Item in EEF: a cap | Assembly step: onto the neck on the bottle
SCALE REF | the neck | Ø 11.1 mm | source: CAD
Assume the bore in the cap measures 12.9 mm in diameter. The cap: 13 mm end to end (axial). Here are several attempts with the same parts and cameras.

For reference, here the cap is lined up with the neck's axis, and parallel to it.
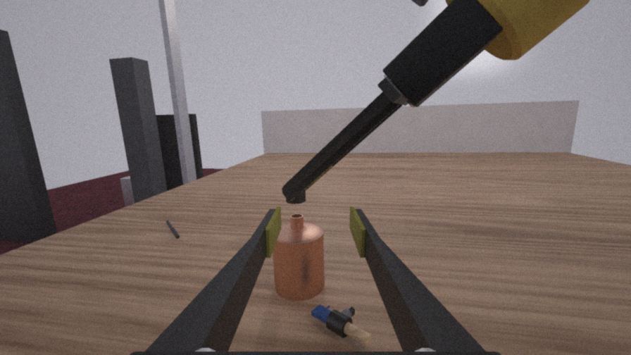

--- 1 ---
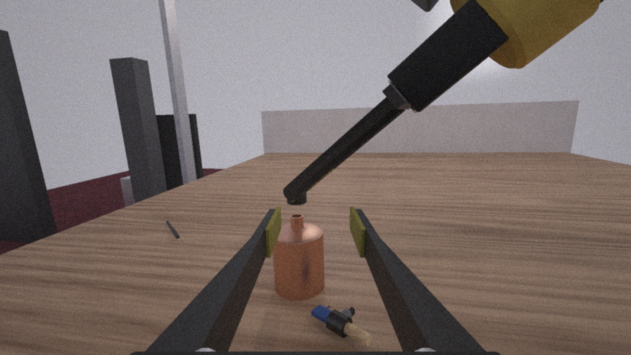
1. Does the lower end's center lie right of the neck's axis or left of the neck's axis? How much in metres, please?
0.0008 m right
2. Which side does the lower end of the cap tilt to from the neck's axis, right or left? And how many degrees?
0°
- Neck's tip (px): (296,215)
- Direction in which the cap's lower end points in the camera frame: [0.03, 0.98, 0.22]

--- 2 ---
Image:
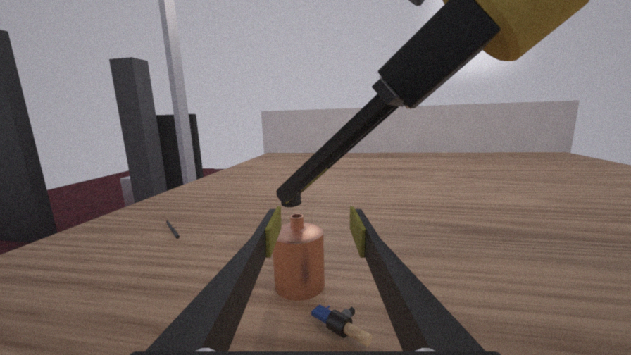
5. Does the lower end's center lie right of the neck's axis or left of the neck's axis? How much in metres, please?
0.0039 m left
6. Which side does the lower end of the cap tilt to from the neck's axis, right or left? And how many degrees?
2° right
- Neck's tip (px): (296,215)
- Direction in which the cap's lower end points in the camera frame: [0.06, 0.96, 0.27]

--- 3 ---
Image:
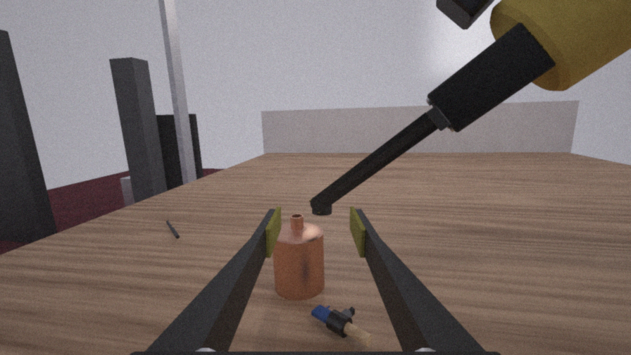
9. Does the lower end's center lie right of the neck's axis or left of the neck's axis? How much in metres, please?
0.0212 m right
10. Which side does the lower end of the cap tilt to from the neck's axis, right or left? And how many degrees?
2° left
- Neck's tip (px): (296,215)
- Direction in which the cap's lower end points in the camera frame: [0.00, 0.99, 0.13]

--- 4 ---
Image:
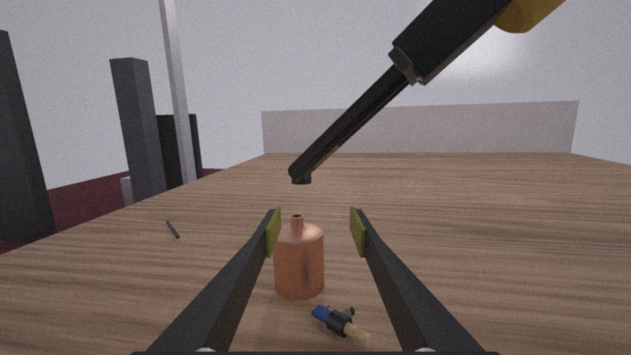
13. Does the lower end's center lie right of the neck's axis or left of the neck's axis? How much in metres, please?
0.0053 m right
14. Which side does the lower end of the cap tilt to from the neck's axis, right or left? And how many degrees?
1° left
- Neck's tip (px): (296,215)
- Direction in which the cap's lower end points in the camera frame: [0.02, 0.98, 0.19]
